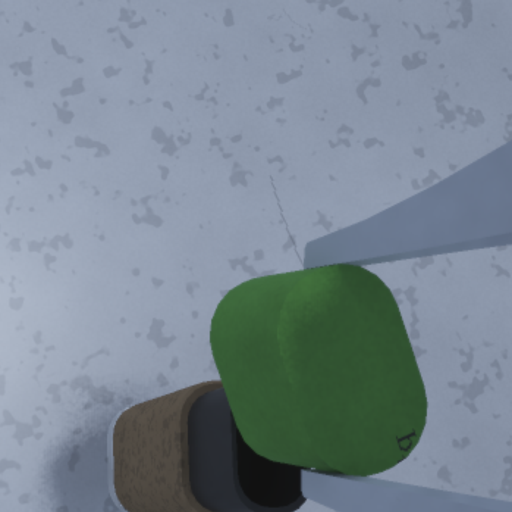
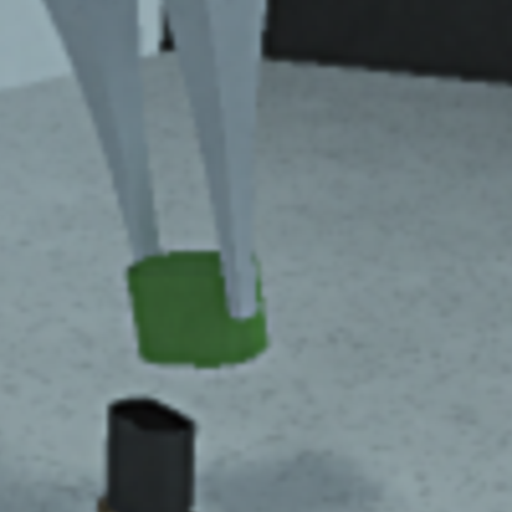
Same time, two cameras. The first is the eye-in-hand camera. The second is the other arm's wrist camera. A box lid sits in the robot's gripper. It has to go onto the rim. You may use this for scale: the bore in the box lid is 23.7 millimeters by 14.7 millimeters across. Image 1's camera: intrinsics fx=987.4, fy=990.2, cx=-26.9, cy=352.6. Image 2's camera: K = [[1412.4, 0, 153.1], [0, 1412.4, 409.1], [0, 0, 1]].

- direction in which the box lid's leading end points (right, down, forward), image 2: [0.16, 0.92, 0.35]
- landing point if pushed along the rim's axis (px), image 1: [235, 381]
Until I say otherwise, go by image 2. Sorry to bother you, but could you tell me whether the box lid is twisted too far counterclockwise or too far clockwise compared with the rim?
Counterclockwise
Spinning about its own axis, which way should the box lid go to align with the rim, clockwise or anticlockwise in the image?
It should go clockwise.
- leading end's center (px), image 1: [276, 369]
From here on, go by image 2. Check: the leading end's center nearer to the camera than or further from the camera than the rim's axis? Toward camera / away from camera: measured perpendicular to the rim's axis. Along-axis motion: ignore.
nearer
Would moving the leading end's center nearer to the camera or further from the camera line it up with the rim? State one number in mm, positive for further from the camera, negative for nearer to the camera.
4.9
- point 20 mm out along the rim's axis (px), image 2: [153, 323]
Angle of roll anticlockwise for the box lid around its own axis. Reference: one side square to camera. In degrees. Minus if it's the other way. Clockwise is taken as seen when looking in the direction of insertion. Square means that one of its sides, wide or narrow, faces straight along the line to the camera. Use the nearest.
-34
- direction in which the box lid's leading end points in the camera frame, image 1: [-0.23, 0.01, 0.97]
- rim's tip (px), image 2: [150, 415]
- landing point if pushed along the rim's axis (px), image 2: [201, 426]
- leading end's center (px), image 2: [203, 351]
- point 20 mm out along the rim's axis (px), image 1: [329, 438]
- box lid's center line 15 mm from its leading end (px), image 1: [338, 370]
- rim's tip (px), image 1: [271, 445]
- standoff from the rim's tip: 16.1 mm
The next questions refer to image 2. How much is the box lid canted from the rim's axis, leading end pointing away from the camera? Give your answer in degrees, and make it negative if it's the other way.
-2
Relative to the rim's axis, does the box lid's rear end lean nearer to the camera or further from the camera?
further
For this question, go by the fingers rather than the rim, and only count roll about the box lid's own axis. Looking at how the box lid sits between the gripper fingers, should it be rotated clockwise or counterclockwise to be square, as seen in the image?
Clockwise
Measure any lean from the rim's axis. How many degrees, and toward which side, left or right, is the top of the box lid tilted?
10 degrees, left
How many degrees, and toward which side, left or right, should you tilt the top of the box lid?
10 degrees, right
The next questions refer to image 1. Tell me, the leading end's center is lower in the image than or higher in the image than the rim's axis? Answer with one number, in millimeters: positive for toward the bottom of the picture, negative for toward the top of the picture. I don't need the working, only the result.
-10.9
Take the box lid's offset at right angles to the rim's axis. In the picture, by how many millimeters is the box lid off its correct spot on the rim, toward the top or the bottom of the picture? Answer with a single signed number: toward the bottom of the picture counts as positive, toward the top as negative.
-10.9 mm
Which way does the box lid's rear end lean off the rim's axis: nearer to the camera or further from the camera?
further
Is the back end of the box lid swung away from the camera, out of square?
Yes
